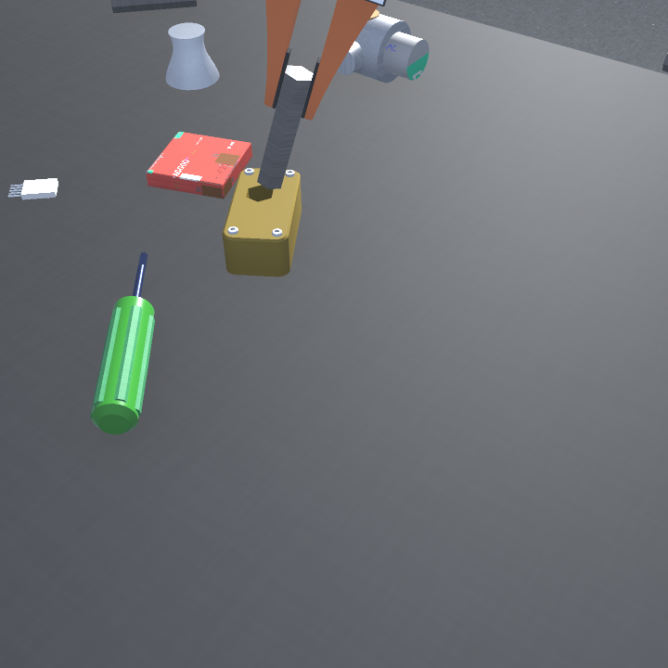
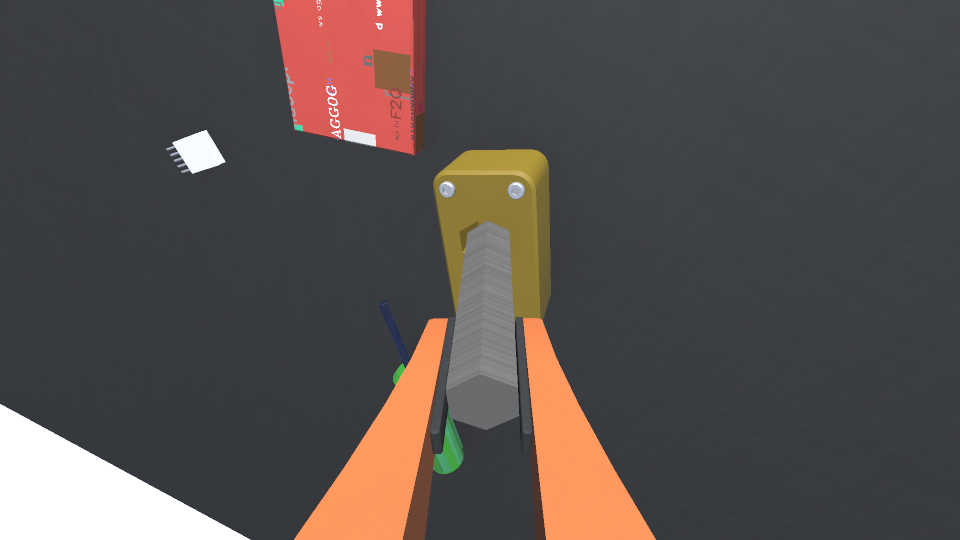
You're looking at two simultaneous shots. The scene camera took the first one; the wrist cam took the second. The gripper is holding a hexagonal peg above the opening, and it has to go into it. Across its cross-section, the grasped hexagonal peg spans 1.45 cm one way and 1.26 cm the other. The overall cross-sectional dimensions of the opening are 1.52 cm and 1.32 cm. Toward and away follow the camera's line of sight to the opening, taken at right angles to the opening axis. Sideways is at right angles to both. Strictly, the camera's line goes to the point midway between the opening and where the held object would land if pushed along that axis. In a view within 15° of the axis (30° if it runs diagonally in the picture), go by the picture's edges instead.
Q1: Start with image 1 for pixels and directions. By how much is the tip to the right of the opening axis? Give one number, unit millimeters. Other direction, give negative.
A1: 6
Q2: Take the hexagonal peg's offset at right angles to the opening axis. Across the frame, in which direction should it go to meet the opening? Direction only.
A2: left
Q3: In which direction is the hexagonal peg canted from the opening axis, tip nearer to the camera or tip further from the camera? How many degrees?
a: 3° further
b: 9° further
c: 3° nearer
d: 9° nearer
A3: a
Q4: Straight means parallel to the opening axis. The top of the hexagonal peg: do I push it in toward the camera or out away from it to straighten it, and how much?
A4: Out away from the camera, 3 degrees
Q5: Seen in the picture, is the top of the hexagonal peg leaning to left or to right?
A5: right
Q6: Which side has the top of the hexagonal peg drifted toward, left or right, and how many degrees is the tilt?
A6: Right, 15°
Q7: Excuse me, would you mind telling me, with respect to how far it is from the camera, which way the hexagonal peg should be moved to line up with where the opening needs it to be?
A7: Nearer the camera
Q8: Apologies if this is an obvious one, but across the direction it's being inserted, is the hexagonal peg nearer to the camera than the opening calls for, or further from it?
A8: further
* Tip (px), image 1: (270, 181)
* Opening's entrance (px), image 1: (259, 193)
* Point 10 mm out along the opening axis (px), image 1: (258, 176)
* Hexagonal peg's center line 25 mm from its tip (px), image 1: (280, 140)
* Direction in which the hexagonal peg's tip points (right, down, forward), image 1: [-0.26, 0.68, 0.69]
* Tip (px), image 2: (489, 242)
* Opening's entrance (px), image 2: (479, 243)
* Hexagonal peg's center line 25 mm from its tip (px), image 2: (487, 286)
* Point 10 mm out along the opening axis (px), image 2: (469, 258)
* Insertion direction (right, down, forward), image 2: [0.28, -0.53, 0.80]
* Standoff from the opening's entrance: 5 mm
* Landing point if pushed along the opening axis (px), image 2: (494, 234)
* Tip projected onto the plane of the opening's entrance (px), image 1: (270, 190)
